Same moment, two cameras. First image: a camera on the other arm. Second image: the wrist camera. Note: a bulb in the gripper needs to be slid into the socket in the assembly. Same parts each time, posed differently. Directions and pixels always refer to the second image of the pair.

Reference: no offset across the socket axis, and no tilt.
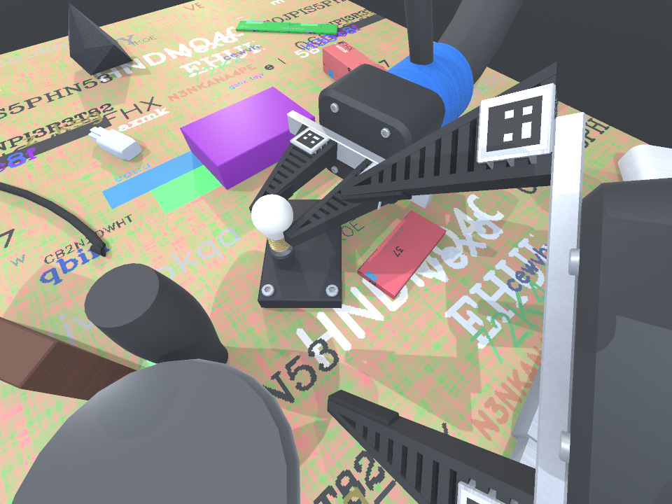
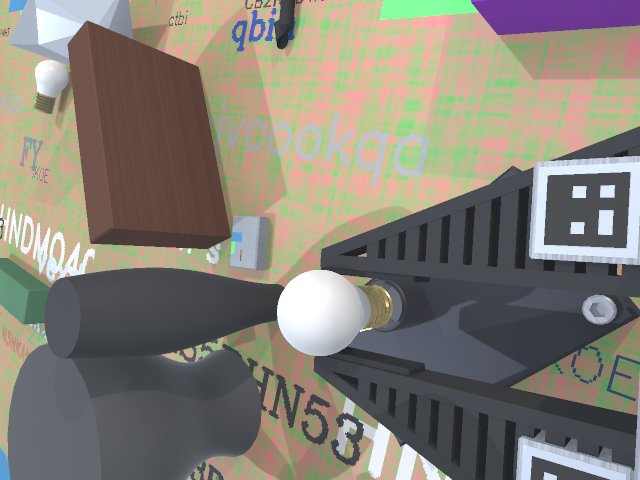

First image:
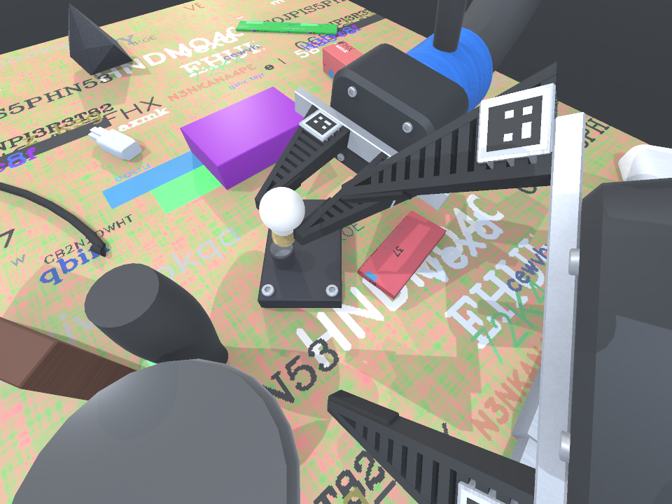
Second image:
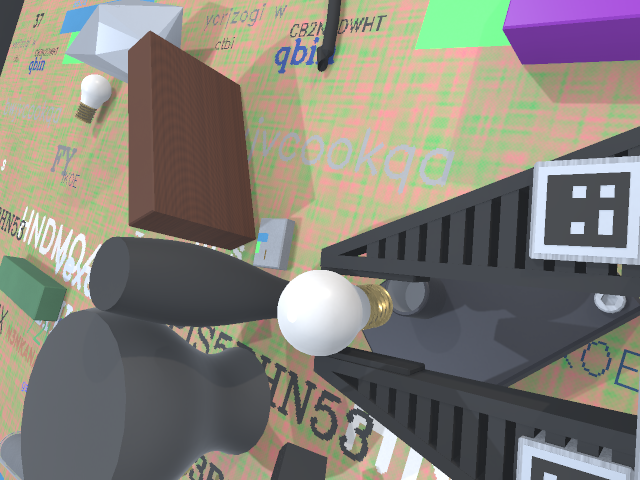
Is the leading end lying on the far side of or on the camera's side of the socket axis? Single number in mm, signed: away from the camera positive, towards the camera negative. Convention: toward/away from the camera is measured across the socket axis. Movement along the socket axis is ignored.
0
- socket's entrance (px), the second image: [405, 291]
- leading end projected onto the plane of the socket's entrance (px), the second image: [401, 309]
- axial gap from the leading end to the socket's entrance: 16 mm

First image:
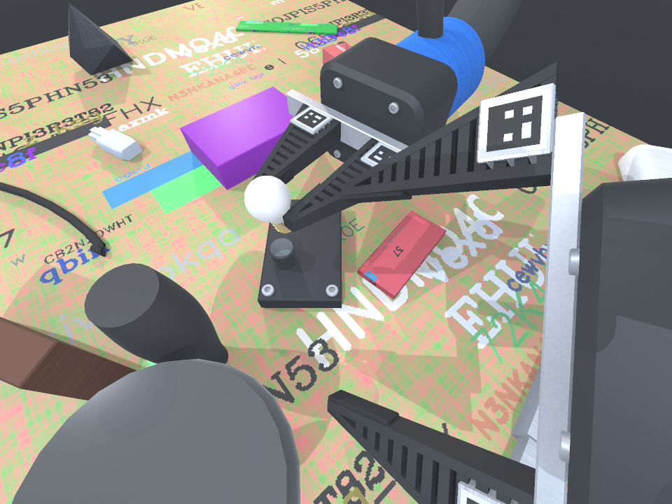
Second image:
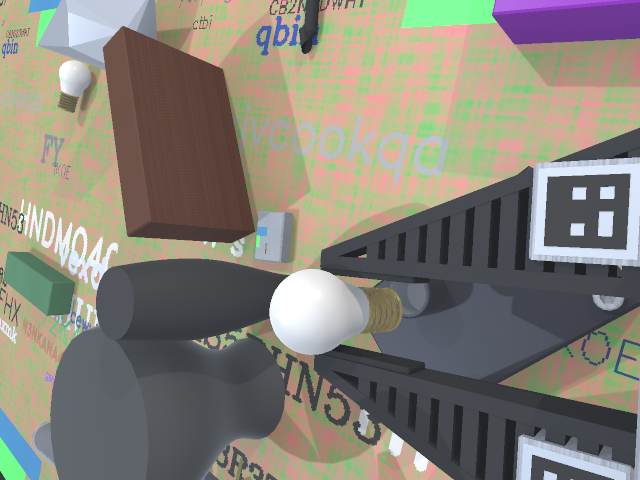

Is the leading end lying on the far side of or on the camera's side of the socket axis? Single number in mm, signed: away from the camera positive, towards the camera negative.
-4
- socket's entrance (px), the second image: [407, 293]
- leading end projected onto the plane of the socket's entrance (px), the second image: [420, 305]
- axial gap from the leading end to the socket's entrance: 20 mm

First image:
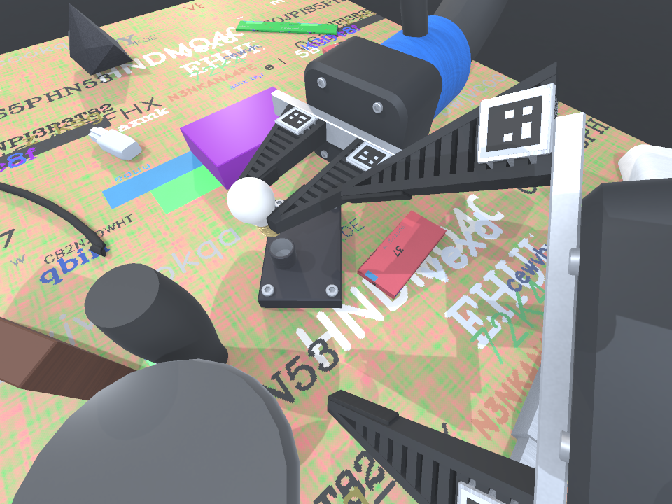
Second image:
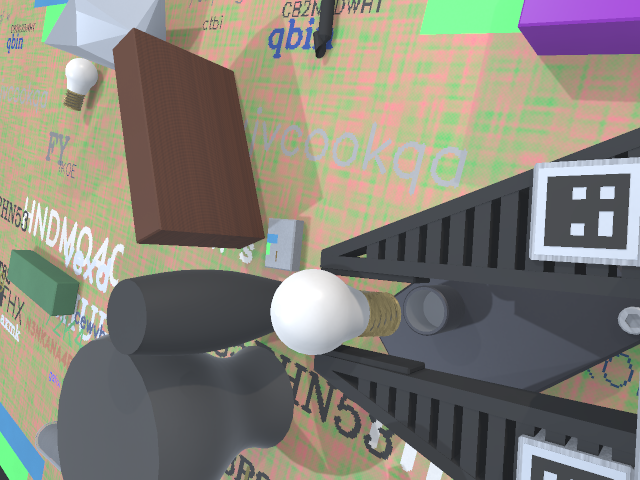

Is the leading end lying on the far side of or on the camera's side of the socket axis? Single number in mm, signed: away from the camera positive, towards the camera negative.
2
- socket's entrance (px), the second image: [424, 310]
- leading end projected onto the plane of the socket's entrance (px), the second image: [419, 309]
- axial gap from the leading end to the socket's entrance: 20 mm
